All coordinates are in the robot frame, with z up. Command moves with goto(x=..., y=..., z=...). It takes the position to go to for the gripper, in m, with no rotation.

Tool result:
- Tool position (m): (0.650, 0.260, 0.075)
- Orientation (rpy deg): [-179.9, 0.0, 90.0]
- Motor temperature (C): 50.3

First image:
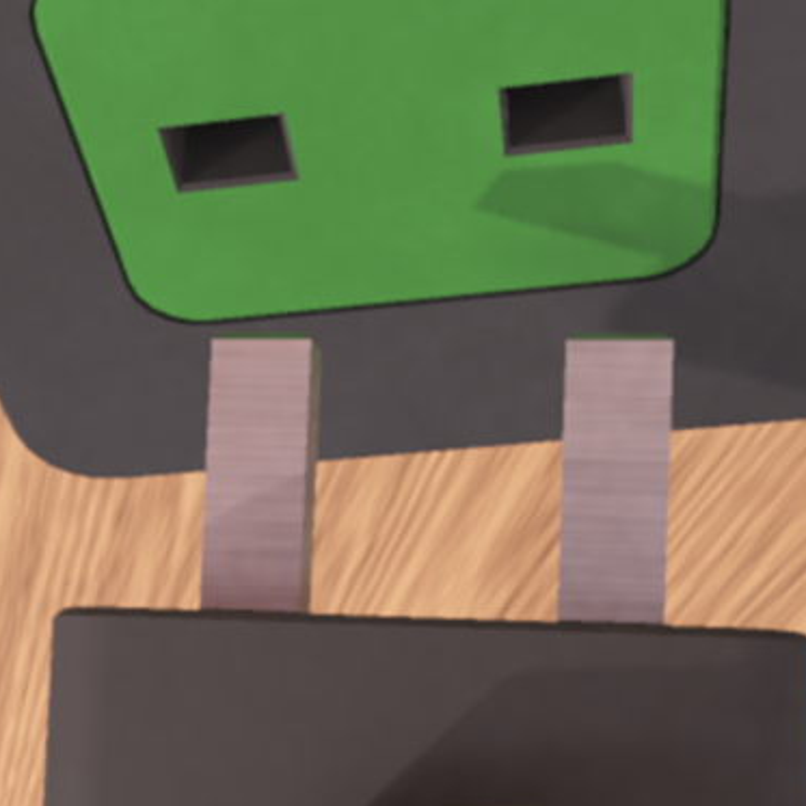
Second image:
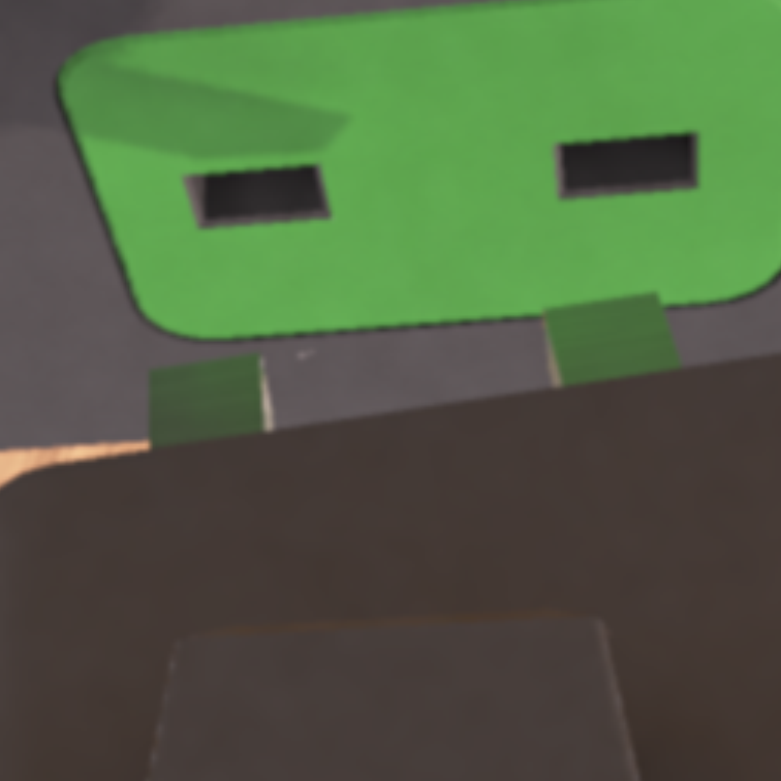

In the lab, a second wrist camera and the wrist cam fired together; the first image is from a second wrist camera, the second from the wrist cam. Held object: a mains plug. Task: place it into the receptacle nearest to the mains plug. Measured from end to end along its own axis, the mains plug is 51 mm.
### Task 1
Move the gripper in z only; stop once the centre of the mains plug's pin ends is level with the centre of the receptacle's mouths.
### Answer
goto(x=0.650, y=0.260, z=0.061)
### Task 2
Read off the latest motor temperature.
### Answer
50.3 C
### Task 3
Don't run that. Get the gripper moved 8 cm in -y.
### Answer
goto(x=0.650, y=0.180, z=0.075)
